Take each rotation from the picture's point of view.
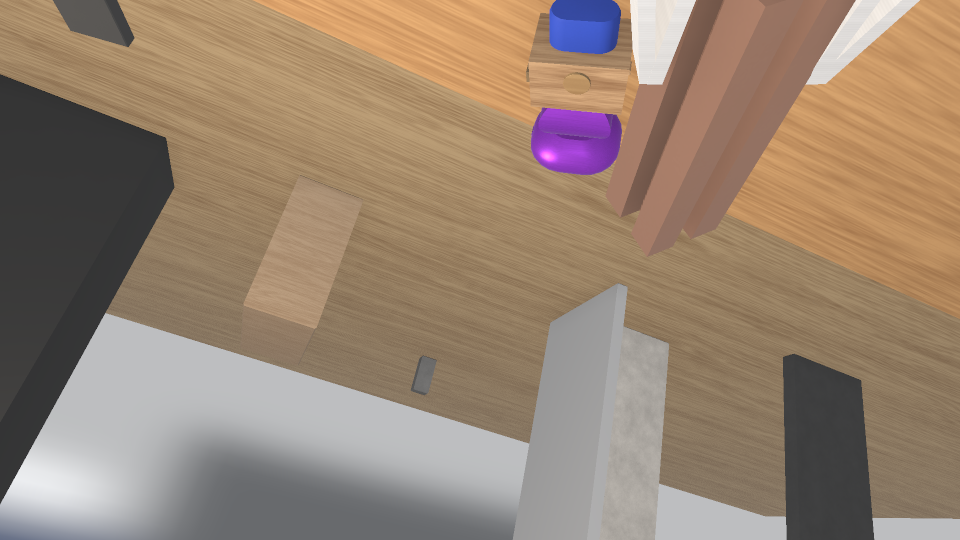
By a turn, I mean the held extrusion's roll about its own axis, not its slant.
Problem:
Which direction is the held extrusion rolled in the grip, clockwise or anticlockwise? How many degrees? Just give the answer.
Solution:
23.9° anticlockwise
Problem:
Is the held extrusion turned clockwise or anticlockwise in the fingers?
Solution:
anticlockwise
